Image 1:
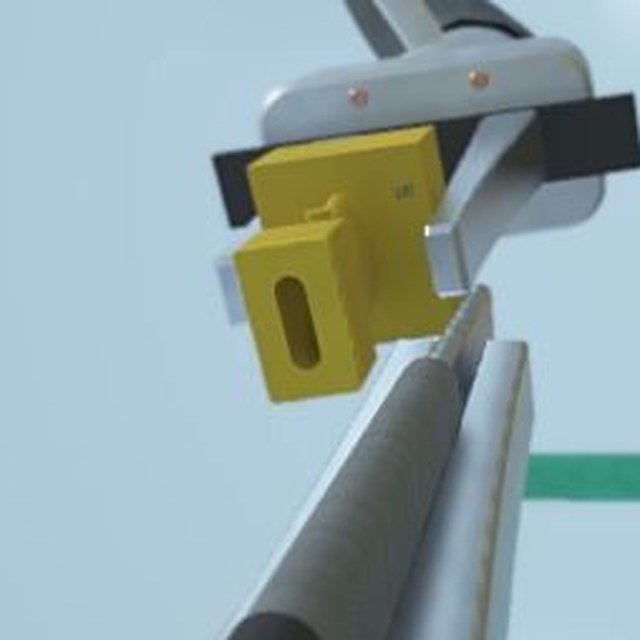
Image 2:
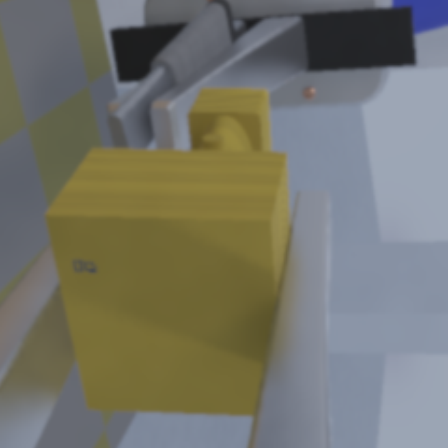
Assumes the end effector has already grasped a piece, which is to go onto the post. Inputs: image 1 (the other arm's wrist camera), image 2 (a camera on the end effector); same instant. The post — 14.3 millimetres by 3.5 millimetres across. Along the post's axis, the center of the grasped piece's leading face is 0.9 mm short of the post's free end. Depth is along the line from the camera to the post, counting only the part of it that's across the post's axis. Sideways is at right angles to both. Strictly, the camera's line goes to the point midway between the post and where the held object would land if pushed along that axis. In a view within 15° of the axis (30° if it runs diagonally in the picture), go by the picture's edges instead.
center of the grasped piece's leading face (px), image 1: (297, 323)
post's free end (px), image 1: (482, 327)
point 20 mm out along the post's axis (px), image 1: (506, 281)
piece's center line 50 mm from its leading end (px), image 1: (371, 231)
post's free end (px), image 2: (120, 142)
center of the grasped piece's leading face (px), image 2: (238, 139)
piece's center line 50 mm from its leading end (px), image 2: (178, 305)
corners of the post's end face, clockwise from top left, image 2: (105, 116), (119, 115), (135, 169), (121, 169)
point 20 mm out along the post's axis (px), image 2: (77, 192)
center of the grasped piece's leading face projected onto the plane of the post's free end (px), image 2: (239, 137)
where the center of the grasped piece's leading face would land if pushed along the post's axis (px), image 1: (295, 326)
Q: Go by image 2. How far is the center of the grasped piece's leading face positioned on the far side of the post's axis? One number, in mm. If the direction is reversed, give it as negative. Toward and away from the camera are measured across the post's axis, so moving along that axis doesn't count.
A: -19.6
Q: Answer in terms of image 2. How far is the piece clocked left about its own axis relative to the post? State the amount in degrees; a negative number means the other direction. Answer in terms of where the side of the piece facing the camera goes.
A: -7
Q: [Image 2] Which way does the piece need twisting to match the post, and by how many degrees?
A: Counterclockwise, 7°
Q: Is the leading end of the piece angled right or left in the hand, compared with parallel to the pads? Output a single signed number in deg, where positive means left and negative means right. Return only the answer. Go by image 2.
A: 0
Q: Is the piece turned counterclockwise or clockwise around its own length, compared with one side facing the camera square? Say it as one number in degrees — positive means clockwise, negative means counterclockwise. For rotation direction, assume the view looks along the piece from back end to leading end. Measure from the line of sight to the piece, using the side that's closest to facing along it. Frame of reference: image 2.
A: -21
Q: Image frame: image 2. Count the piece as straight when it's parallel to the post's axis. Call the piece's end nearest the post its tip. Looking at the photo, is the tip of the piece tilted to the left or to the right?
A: To the left.
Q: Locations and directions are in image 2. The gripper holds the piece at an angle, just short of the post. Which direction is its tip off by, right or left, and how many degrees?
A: Left, 5 degrees
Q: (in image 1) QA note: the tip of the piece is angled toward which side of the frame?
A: Right
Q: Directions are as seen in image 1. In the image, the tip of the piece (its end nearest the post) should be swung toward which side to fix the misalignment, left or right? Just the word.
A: left
